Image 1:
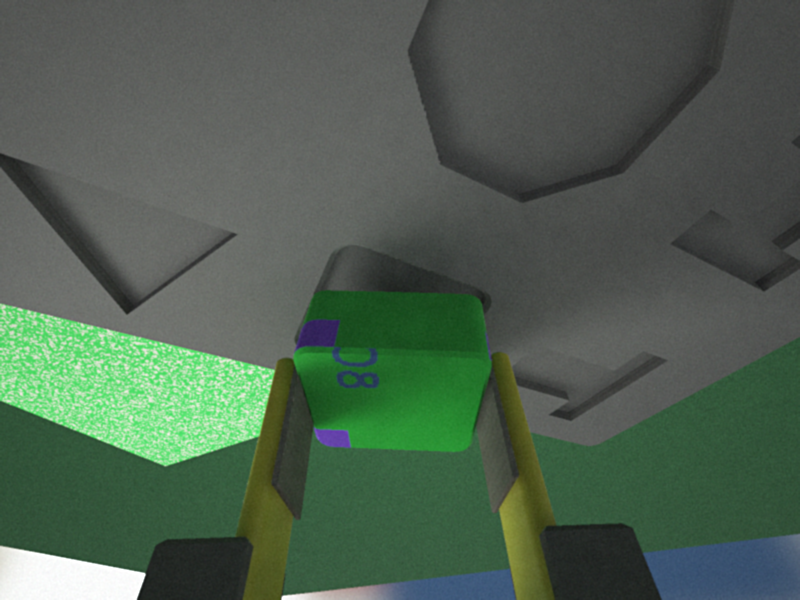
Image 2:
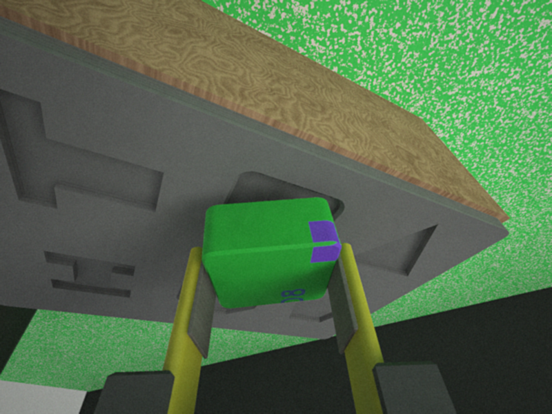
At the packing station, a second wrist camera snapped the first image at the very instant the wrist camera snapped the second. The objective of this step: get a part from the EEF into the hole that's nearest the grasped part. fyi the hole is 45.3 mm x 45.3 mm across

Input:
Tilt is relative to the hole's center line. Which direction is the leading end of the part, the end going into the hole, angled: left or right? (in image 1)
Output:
right
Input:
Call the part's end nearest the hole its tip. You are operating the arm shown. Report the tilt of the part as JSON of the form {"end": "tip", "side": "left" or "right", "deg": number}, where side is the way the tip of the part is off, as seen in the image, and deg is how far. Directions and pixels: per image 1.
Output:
{"end": "tip", "side": "right", "deg": 3.1}
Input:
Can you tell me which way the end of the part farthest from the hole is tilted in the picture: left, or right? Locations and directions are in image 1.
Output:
Left
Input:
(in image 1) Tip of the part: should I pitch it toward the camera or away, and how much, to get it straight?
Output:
Toward, 2.2°
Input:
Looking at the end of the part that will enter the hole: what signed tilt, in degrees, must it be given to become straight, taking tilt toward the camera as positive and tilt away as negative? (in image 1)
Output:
2.2°
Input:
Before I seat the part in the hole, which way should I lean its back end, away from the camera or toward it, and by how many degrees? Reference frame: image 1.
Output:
Away from the camera, by 2.2 degrees.
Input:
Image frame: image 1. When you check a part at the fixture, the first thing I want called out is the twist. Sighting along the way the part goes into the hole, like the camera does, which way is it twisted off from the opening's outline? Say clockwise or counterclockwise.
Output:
counterclockwise
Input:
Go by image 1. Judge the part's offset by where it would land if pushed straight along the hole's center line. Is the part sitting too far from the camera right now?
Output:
Yes
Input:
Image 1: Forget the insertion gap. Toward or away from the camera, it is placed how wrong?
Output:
Too far away from the camera
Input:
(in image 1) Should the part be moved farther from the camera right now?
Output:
No
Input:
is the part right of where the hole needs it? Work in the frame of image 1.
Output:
yes
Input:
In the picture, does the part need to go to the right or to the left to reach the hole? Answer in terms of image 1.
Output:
It needs to go to the left.
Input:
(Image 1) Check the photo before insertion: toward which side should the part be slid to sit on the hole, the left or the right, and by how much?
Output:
The left, 2.5 mm
